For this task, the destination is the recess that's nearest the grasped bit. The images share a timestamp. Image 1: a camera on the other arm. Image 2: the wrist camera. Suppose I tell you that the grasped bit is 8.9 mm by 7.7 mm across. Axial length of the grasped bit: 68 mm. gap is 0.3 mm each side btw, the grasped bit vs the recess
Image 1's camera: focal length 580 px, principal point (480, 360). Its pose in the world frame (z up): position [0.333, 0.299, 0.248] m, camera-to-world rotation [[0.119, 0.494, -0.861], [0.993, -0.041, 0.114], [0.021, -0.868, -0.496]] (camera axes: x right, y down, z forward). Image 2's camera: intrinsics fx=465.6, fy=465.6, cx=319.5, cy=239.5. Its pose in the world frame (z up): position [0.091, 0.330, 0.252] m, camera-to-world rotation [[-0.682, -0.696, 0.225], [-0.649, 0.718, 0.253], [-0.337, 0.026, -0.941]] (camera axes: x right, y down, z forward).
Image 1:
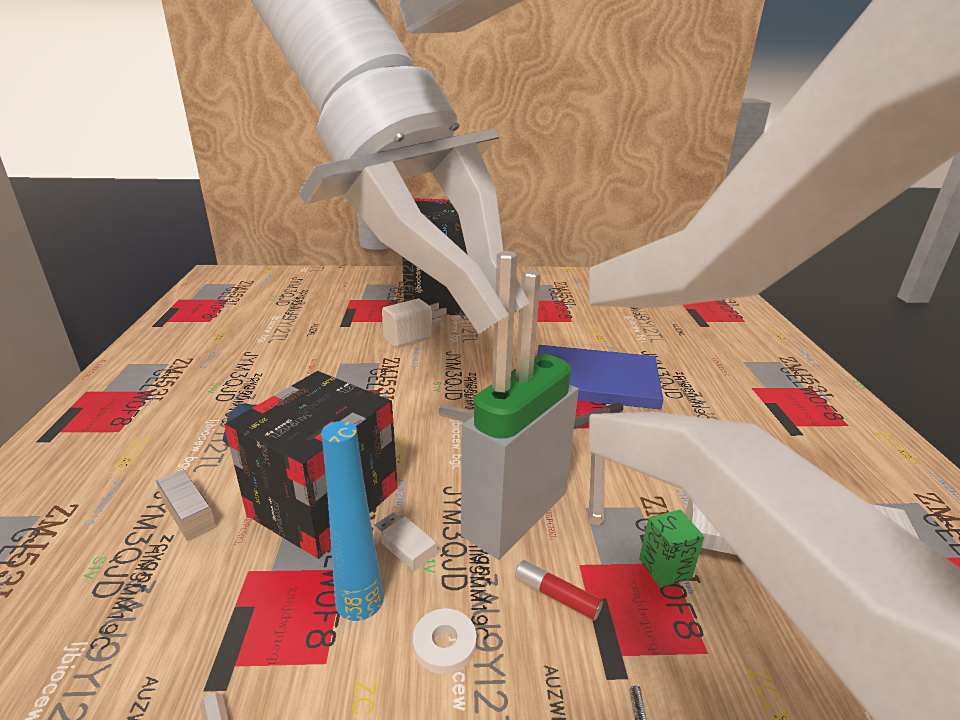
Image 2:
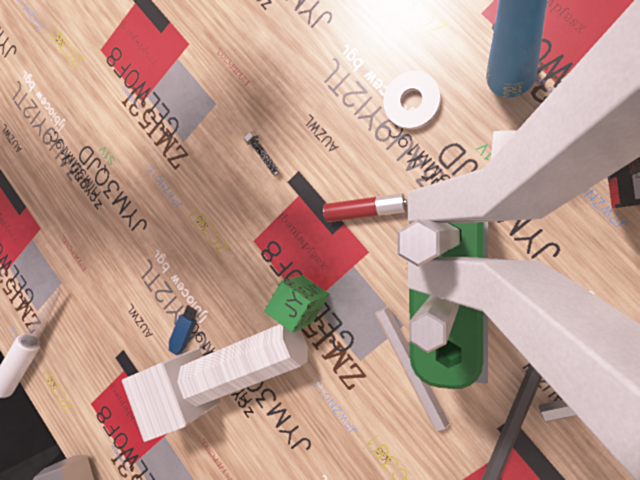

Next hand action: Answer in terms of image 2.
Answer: It's lined up and straight, so slide it straight in.
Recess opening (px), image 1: (500, 394)
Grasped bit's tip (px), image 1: (500, 388)
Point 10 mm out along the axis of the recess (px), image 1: (501, 376)
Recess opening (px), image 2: (448, 236)
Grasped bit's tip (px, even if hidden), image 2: (447, 236)
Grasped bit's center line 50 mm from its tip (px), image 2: (429, 240)
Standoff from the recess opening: 0.34 cm
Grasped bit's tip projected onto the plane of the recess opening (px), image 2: (448, 236)
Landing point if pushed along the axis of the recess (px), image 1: (500, 394)
